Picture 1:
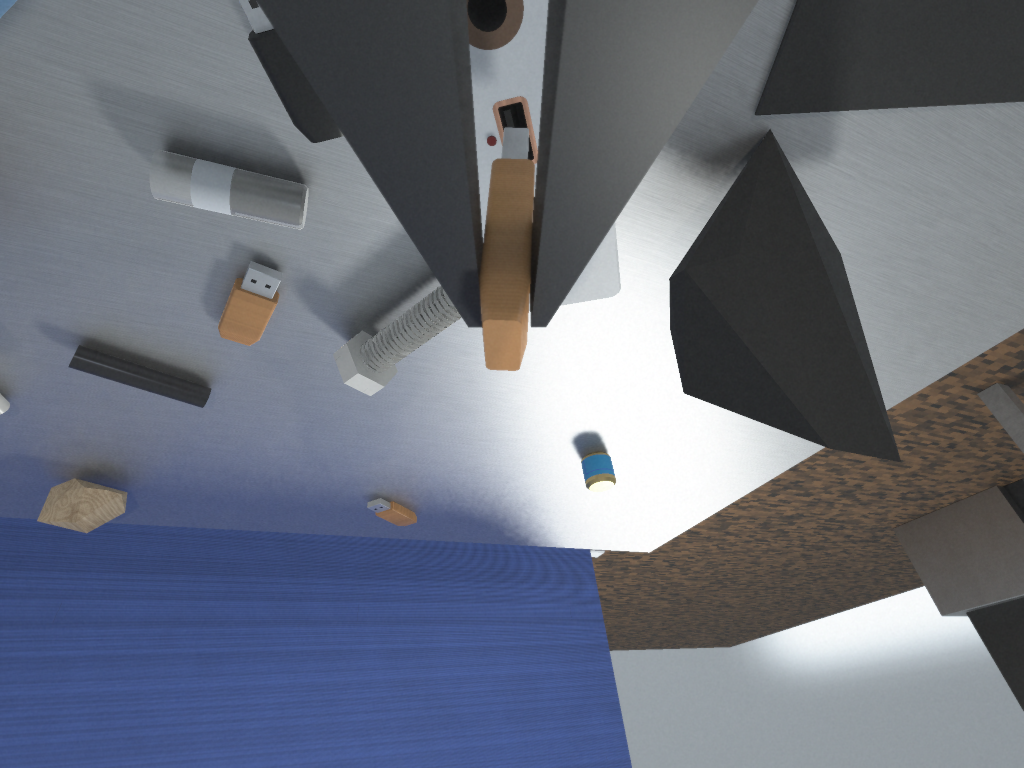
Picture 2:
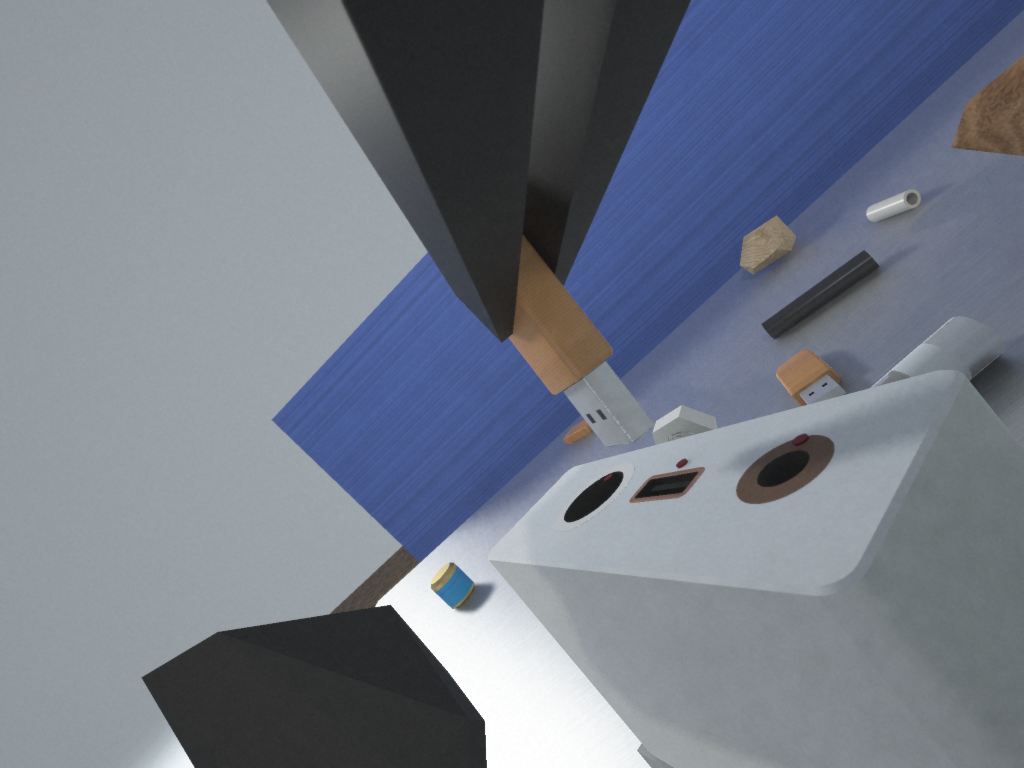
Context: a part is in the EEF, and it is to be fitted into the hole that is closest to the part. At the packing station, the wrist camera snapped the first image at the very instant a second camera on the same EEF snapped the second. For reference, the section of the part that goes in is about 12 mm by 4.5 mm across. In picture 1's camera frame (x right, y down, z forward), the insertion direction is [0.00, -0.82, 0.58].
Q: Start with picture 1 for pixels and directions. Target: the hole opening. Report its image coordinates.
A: (516, 134)

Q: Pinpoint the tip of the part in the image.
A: (516, 157)

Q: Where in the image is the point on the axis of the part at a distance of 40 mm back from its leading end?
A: (504, 323)

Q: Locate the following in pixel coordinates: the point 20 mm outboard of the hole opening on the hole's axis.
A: (517, 194)

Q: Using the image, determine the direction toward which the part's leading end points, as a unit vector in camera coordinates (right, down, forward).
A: [0.05, -0.85, 0.52]

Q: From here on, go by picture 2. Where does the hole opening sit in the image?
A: (665, 485)

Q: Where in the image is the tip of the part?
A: (629, 437)

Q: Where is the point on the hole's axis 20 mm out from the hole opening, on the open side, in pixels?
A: (584, 387)

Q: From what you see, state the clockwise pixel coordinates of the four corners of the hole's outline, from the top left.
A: (650, 479), (700, 471), (682, 493), (633, 499)

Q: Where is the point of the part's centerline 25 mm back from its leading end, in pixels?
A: (531, 310)

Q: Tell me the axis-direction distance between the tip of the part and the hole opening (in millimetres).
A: 9.7 mm

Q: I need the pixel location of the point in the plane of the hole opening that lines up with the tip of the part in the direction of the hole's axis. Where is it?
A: (669, 485)

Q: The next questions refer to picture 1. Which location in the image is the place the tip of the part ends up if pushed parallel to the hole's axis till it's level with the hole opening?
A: (515, 129)

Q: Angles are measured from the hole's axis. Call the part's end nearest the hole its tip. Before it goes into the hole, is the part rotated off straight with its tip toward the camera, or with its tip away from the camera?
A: It's rotated with its tip toward the camera.

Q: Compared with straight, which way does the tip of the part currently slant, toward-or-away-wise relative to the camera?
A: Toward the camera

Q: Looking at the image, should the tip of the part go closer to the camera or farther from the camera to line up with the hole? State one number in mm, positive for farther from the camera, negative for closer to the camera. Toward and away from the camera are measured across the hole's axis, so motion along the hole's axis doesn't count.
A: 1.0

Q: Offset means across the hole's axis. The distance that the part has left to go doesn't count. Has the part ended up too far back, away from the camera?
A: No

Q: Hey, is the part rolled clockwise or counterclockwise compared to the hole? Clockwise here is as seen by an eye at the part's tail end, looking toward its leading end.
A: Clockwise

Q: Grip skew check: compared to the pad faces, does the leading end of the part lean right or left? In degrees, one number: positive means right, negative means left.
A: 3

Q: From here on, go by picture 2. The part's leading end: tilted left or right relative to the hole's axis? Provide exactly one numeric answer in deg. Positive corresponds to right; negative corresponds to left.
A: -2

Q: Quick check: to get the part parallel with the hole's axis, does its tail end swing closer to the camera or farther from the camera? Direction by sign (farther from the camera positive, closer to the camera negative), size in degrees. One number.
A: -5

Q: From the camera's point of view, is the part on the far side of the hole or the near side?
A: The near side

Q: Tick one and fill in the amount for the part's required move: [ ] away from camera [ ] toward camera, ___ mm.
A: Away from camera, 0.9 mm
